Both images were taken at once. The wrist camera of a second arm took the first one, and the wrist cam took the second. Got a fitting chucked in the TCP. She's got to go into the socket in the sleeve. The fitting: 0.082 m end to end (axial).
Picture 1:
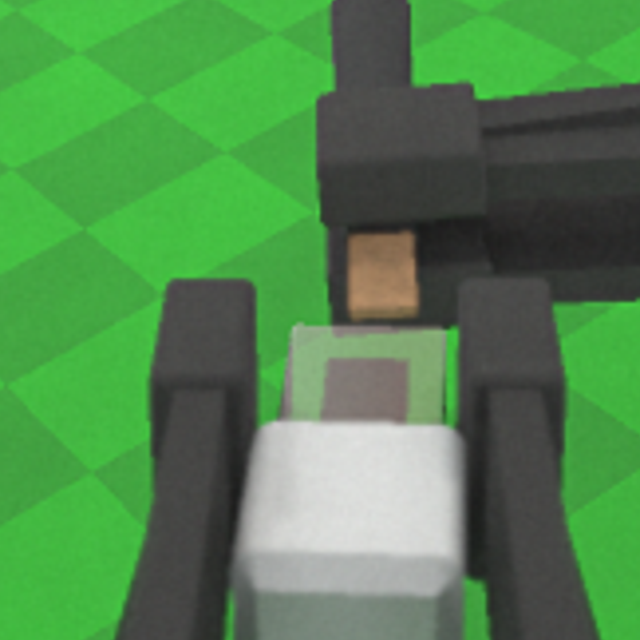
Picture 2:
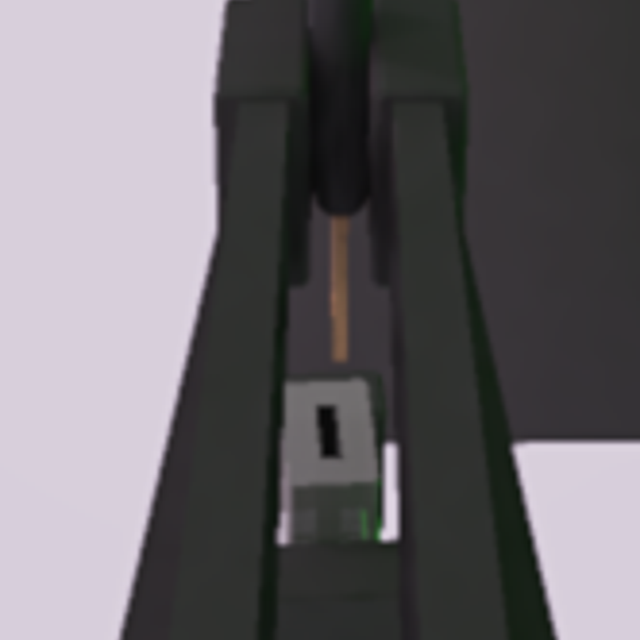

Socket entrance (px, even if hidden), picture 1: (368, 368)
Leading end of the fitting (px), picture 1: (383, 312)
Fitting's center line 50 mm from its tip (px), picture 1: (374, 104)
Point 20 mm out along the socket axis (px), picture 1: (377, 262)
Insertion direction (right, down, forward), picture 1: [-0.05, 0.45, -0.89]
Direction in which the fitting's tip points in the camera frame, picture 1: [0.01, 0.45, -0.89]
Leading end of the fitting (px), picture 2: (339, 339)
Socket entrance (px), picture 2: (328, 431)
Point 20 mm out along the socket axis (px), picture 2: (329, 257)
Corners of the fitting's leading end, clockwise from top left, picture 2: (332, 317), (344, 317), (347, 361), (334, 361)
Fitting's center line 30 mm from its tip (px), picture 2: (340, 38)
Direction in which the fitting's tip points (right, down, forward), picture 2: [0.01, 0.88, 0.48]
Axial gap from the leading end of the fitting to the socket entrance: 11.7 mm
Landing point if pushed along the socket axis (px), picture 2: (338, 437)
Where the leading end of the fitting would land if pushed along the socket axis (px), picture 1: (379, 377)
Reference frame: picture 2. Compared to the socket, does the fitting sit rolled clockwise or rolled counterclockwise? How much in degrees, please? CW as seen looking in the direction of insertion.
Clockwise, 3°
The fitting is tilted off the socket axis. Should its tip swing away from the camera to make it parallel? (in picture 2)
Yes
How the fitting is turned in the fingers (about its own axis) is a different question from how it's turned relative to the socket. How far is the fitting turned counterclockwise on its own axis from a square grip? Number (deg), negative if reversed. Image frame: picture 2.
+2
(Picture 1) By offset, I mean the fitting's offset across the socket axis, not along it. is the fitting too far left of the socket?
no
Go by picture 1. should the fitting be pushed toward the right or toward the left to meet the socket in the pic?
toward the left
